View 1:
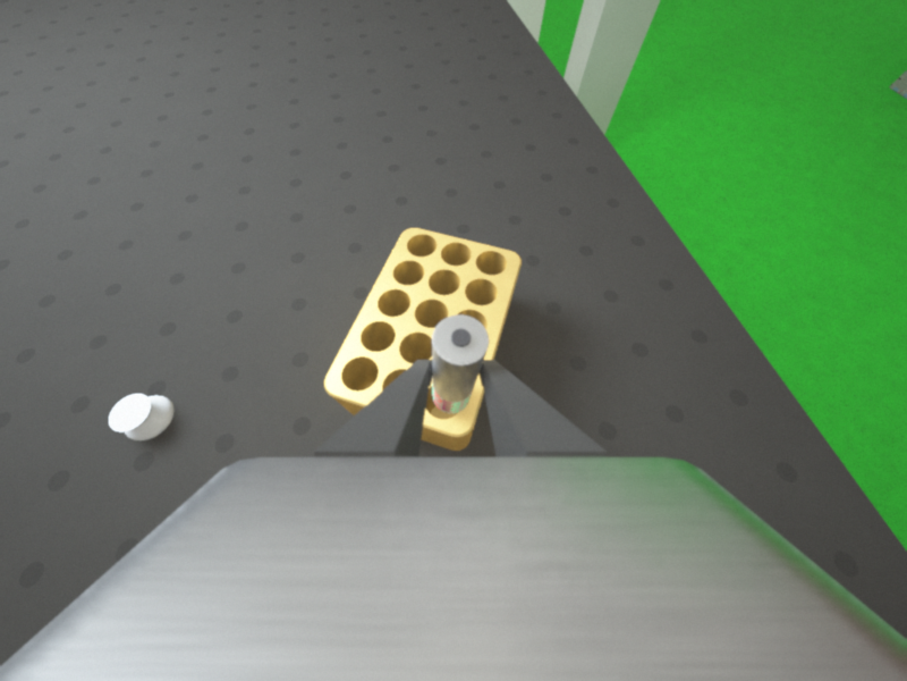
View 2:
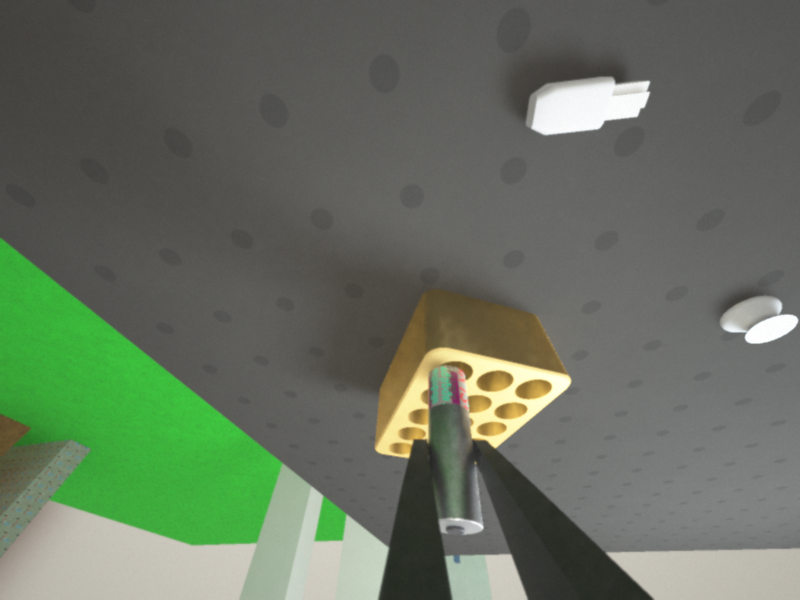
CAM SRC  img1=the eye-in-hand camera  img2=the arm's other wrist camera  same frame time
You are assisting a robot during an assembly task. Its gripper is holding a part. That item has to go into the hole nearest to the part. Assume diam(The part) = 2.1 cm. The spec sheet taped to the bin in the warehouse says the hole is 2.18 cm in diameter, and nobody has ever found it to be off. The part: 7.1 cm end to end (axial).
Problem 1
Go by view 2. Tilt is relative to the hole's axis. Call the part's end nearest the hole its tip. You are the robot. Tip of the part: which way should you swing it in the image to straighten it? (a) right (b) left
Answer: b
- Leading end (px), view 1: [451, 395]
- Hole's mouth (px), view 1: [443, 400]
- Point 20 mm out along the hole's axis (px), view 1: [442, 388]
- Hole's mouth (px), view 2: [454, 373]
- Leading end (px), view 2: [446, 376]
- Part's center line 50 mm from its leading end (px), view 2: [451, 471]
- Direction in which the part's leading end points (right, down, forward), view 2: [0.08, -0.64, 0.77]
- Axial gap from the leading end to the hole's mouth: 0.7 mm
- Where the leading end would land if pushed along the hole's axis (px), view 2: [446, 375]
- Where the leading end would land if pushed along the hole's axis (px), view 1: [451, 395]
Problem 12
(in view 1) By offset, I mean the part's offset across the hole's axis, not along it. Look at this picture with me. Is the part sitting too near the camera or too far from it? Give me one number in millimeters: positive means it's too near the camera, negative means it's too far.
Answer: -2.2 mm
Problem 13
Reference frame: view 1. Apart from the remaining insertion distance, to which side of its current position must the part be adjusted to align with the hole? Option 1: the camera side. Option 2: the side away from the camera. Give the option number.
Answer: 1
